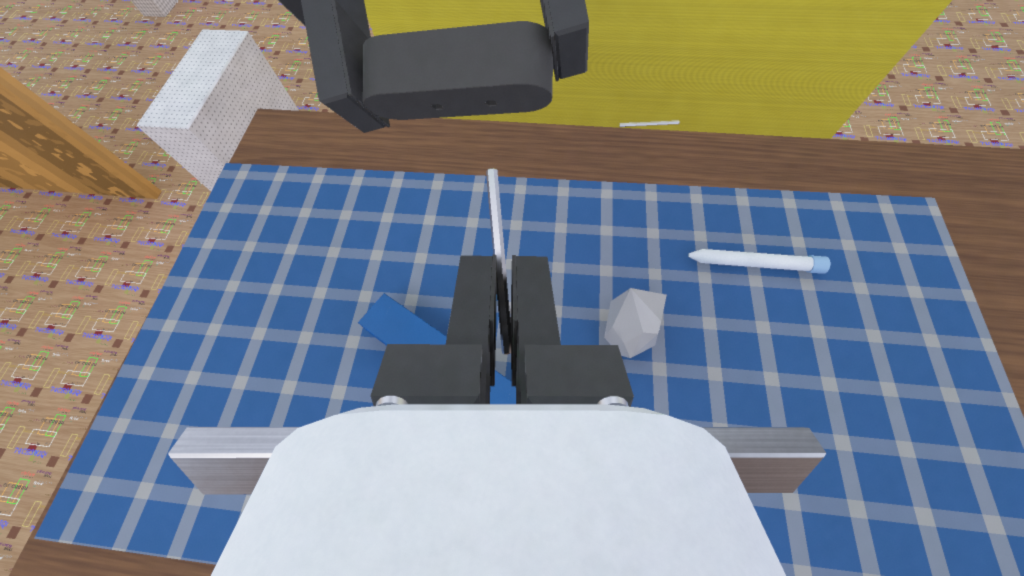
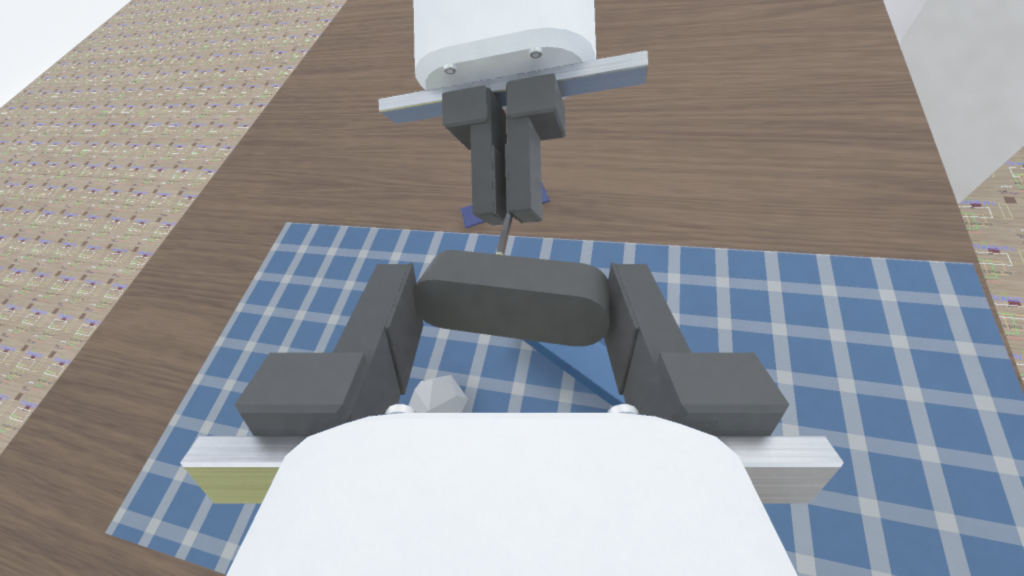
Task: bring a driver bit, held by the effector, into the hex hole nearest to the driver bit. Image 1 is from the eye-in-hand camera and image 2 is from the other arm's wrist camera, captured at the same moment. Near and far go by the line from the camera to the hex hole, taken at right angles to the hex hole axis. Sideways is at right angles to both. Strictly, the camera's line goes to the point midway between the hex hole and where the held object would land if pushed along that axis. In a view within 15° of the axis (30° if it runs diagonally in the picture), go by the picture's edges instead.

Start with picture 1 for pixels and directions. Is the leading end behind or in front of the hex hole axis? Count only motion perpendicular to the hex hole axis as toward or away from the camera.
behind
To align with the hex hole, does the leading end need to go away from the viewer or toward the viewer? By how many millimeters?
toward, 2 mm
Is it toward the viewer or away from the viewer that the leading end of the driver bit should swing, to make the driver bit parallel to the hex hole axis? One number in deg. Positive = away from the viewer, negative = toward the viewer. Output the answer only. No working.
-1
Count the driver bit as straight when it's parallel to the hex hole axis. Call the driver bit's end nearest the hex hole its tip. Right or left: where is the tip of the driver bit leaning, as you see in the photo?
left
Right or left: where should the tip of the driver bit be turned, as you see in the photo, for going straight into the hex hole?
right
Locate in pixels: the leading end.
(491, 169)
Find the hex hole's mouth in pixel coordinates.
(491, 103)
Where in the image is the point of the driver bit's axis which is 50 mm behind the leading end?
(506, 342)
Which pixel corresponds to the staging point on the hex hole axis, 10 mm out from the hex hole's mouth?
(491, 138)
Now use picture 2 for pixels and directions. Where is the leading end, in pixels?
(499, 256)
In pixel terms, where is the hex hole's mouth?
(484, 280)
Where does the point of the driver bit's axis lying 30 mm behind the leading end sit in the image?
(508, 217)
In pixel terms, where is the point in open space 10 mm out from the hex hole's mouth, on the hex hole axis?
(492, 263)
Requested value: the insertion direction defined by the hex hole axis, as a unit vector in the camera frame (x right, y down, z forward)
[-0.20, 0.57, -0.80]
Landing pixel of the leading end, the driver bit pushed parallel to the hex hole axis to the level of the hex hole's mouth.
(486, 286)
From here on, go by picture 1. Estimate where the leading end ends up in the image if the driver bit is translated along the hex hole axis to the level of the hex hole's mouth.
(491, 106)
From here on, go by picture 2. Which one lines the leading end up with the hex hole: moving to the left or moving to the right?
left
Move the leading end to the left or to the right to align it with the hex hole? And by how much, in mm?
left, 1 mm
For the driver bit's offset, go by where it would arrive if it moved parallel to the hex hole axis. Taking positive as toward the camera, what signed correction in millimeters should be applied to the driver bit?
+2 mm
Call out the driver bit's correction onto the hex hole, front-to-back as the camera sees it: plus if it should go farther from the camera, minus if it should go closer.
-2 mm
